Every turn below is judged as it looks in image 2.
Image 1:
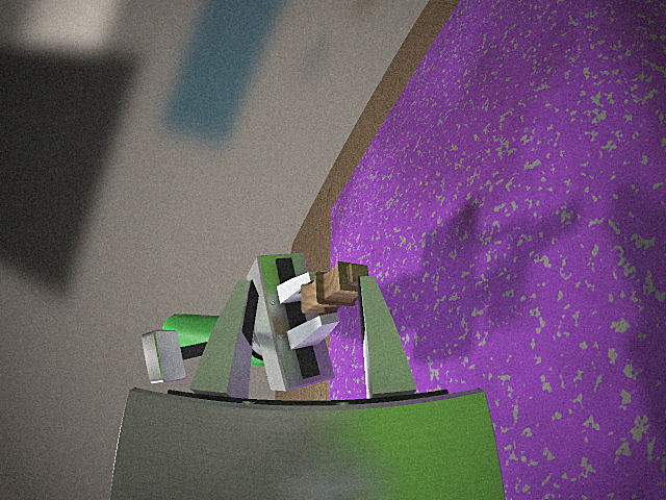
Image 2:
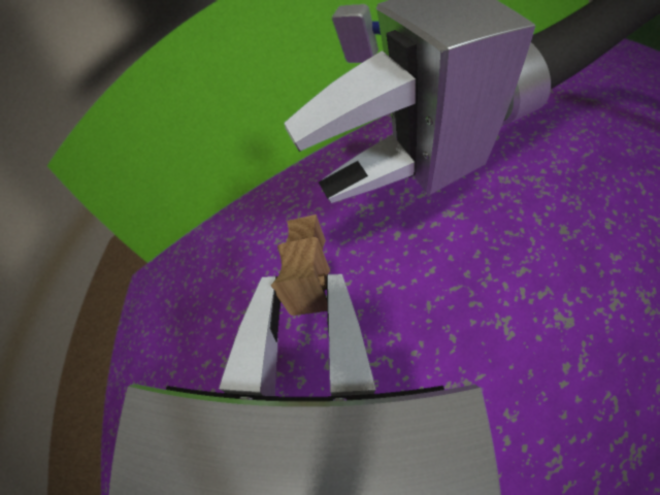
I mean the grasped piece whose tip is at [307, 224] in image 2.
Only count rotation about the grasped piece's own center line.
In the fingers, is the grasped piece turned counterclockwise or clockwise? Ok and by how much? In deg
12 degrees counterclockwise
